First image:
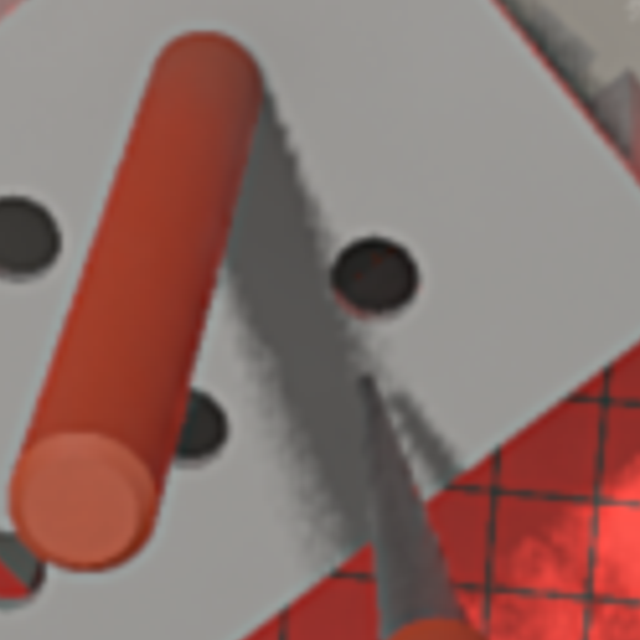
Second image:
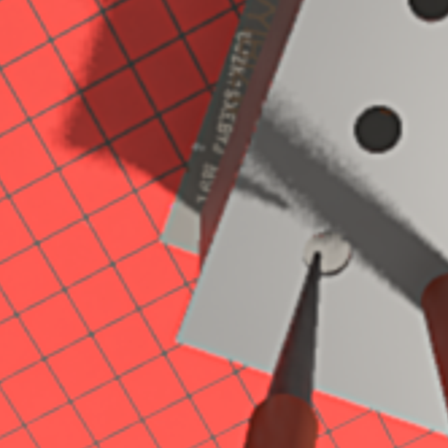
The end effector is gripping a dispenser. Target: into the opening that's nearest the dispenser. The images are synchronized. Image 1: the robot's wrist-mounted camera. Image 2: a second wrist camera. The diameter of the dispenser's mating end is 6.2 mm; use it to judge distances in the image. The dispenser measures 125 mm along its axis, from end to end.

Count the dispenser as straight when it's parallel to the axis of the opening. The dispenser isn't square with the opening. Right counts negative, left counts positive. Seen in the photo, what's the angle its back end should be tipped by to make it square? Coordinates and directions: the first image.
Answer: 8°

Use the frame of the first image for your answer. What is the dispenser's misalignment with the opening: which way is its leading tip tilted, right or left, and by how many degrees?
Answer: Left, 8 degrees

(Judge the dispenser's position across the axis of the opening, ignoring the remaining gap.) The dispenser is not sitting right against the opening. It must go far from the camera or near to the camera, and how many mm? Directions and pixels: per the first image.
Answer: Near to the camera, by 4 mm.

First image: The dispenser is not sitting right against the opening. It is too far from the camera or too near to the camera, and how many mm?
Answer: Too far from the camera, by 4 mm.
